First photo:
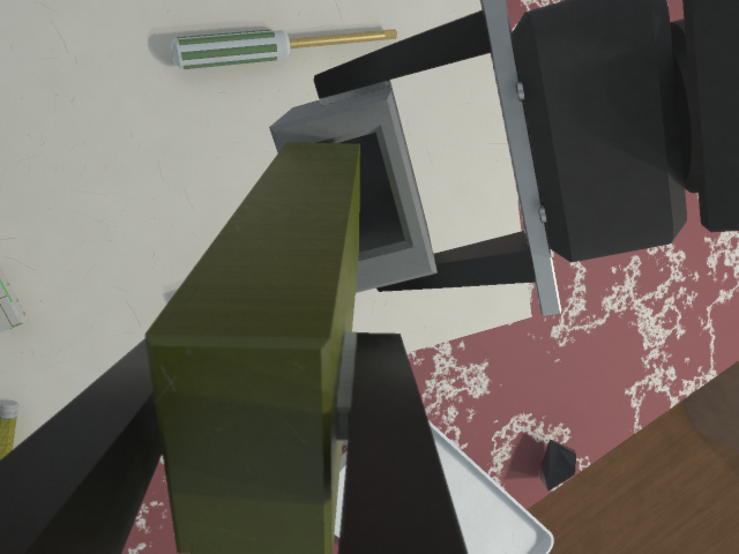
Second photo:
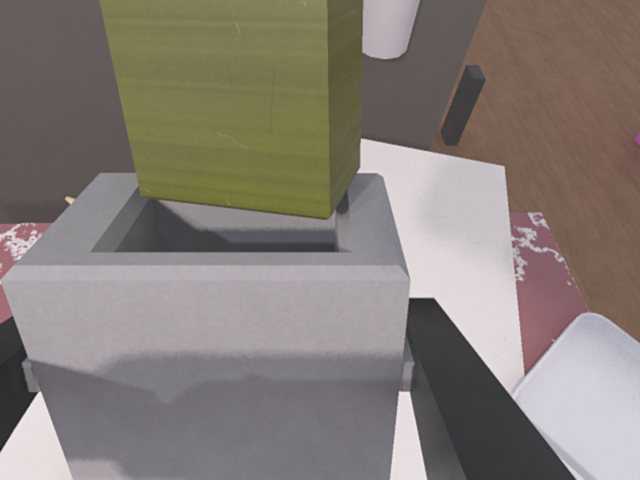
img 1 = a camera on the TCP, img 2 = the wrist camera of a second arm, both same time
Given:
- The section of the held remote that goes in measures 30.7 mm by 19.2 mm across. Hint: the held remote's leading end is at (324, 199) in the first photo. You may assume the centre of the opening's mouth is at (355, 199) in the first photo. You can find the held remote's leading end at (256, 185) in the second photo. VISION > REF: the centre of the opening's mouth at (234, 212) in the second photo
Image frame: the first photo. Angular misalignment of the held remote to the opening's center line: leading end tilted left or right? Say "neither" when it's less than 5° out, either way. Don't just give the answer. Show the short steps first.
Leading end at (324, 199)
50 mm back along its center line: (302, 270)
If it were straight, that would be at (299, 265)
The difference has a component of 4.1 px right
At about 5.14 px/mm, that's 4.1 / 5.14 = 0.8 mm
Its rear end leans asin(0.8 / 50) = 1° that way, so its leading end points left
Answer: neither
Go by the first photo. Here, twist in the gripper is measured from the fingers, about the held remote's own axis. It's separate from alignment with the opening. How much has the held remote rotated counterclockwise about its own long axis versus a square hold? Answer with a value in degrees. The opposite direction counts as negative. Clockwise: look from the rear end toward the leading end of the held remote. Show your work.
Across its leading end, its midline runs from (291, 198) to (356, 199)
Square in the fingers, that would run from (291, 198) to (356, 199)
So it's rolled about 0°
Answer: 0
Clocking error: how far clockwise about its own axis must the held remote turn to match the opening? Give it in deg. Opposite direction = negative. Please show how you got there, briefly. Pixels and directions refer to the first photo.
Across its leading end, its midline runs from (291, 198) to (356, 199)
Matched to the opening, that would run from (293, 207) to (355, 190)
So it's rolled about 17° clockwise
Answer: -17
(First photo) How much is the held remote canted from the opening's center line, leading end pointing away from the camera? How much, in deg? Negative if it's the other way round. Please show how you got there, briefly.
If it were straight, the held remote would be seen about 16° from end-on
It's seen about 17° from end-on
Its rear end leans 17 - 16 = 1° farther from the camera, so its leading end points closer to the camera
Answer: -1
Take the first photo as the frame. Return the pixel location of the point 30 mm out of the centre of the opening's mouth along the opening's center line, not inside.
(349, 233)
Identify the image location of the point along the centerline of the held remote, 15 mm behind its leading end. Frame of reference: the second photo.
(247, 94)
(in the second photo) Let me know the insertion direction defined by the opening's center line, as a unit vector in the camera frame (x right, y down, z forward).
[0.00, 0.87, 0.50]
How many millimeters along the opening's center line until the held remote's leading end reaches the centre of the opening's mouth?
0.8 mm
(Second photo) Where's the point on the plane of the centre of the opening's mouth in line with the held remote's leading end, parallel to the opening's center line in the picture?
(256, 189)
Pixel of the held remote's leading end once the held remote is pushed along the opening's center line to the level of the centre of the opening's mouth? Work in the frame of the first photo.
(324, 198)
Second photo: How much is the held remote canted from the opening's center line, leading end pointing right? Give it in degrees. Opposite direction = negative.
1
